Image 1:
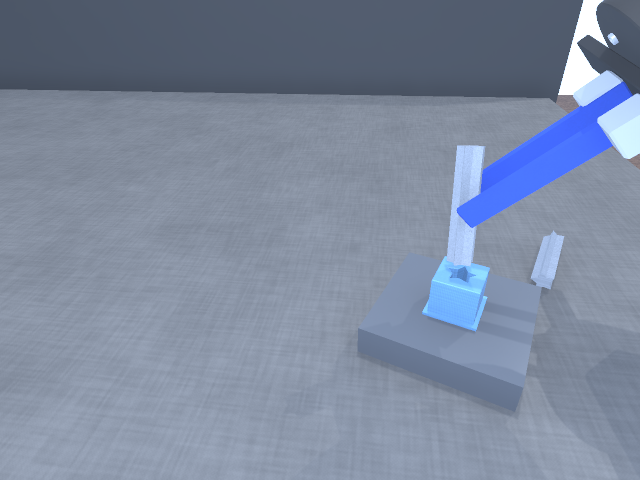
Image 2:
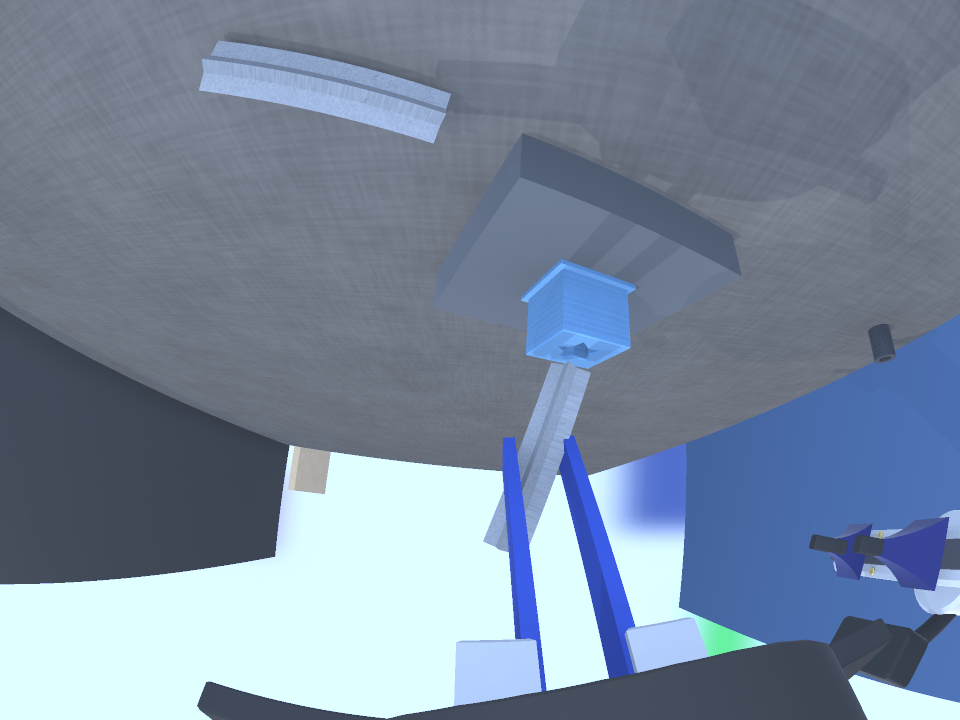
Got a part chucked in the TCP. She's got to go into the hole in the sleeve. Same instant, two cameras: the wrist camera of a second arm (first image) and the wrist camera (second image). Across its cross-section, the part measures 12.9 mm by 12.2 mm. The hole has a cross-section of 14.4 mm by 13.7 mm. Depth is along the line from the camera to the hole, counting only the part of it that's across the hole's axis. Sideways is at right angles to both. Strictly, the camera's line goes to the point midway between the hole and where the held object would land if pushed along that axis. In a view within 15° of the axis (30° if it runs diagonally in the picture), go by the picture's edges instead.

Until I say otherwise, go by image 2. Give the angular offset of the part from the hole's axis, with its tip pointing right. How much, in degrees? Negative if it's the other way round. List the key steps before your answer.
Tip at [571, 370]
50 mm back along its center line: [514, 525]
If it were straight, that would be at [563, 535]
The difference has a component of 49.2 px left
At about 3.49 px/mm, that's 49.2 / 3.49 = 14.1 mm
Its back end leans asin(14.1 / 50) = 16° that way, so its tip points right
Answer: 16

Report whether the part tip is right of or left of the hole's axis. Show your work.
Tip at [571, 370], hole at [576, 352]
Gap along the axis ≈ 5.6 mm
Pushed straight in, it lands at [571, 353]
Its miss has a component of 5.1 px left
Scale that way ≈ 3.18 px/mm
Offset = 5.1 / 3.18 = 1.6 mm
Answer: Left

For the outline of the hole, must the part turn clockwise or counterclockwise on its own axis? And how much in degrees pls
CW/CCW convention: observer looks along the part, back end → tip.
21 degrees clockwise

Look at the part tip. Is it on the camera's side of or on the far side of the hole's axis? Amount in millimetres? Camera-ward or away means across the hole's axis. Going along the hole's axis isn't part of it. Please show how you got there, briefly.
Image 2: tip at [571, 370], hole at [576, 352]
Image 1: tip at [460, 262], hole at [461, 273]
Let g be the gap along the axis, d the offset away from image 2's camera, and s the offset to the right in image 2
s ≈ -1.6 mm
In image 2 it looks 5.6 mm out along the axis: 0.93 g + 0.36 d = 5.6
In image 1 it looks -1.6 mm across the axis (right is positive): -0.91 d + 0.42 s = -1.6
Solving: g = 5.6 mm, d = 1.0 mm
Answer: 1.0 mm to the far side
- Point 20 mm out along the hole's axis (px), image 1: [468, 239]
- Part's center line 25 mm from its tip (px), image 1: [465, 213]
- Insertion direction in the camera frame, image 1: [0.02, 0.85, 0.53]
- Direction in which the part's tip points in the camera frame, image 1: [-0.01, 0.96, 0.26]
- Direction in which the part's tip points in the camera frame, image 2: [0.37, -0.88, 0.30]
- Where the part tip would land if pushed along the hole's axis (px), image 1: [458, 271]

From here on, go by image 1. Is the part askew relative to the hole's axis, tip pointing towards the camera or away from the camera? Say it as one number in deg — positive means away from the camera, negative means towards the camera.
-16
